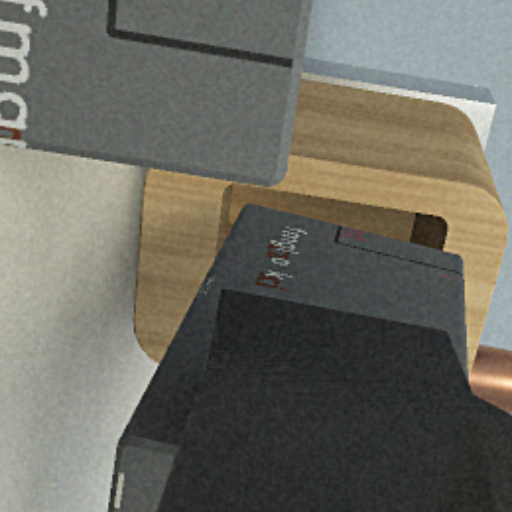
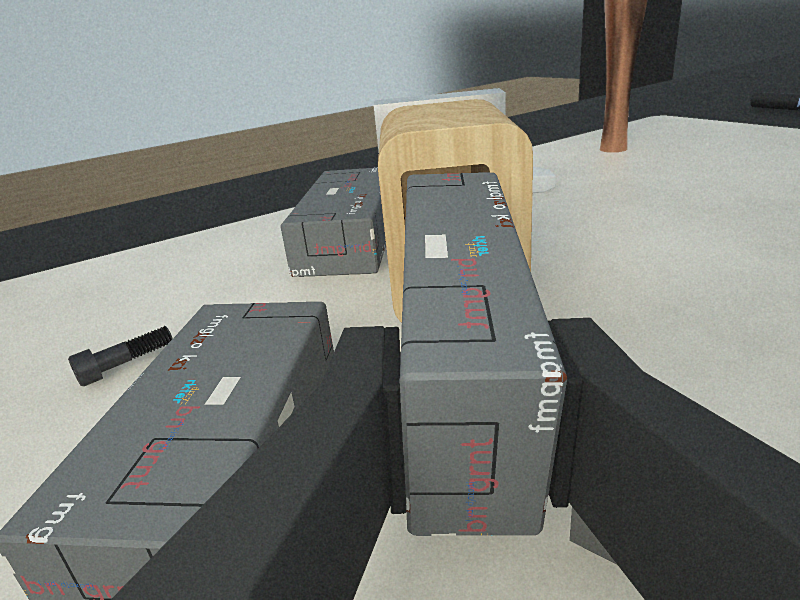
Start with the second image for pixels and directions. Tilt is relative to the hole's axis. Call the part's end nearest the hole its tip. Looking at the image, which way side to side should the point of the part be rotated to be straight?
Left
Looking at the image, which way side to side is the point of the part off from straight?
Right
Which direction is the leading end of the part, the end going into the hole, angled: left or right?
right
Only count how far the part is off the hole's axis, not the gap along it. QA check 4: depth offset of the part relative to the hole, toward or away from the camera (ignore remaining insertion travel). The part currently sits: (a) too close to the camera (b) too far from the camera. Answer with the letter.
a
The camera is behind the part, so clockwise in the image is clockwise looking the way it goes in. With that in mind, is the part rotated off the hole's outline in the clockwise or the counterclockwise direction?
It's rotated off in the clockwise direction.
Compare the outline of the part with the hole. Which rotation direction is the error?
Clockwise
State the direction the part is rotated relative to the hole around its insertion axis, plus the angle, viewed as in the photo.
clockwise, 3°
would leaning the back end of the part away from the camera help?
no
